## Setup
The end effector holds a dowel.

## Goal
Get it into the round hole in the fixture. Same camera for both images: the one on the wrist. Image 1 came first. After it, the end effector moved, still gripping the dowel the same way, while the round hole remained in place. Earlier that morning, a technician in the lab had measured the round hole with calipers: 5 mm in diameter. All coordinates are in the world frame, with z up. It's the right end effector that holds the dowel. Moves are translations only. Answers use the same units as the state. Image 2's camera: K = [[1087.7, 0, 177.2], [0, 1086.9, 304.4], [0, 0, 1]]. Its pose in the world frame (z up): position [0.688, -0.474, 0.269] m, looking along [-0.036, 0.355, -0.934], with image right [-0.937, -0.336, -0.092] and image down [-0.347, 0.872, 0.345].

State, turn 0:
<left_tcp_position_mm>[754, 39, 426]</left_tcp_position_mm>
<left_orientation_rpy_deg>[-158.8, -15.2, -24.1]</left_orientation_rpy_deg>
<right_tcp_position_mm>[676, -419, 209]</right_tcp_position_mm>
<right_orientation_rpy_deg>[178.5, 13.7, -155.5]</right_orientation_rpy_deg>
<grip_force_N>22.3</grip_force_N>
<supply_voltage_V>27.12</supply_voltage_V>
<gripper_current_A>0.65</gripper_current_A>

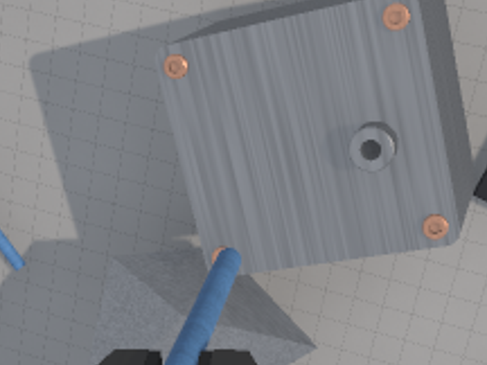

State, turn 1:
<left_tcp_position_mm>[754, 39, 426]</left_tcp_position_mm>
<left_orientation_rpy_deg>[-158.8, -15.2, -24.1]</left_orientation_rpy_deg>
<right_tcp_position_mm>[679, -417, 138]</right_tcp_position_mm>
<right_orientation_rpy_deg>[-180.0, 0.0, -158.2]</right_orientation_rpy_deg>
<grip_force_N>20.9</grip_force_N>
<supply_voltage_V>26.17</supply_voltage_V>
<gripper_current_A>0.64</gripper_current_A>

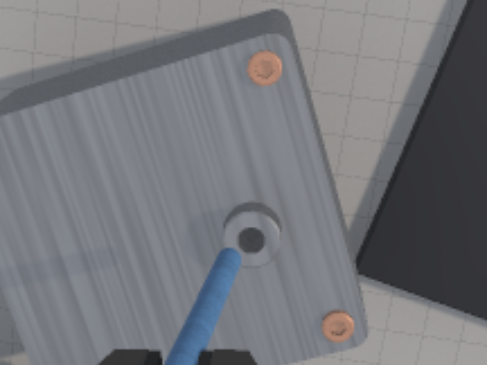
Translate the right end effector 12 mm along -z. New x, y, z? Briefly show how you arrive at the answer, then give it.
Now at [679, -417, 138]
Move by [0, 0, -12]
x: 679 + 0 = 679
y: -417 + 0 = -417
z: 138 - 12 = 126
Answer: [679, -417, 126]

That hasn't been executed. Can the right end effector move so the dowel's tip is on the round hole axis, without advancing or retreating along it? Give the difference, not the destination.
[-3, -1, 0]

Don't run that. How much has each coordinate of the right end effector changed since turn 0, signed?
[3, 2, -71]

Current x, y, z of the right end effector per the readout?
[679, -417, 138]
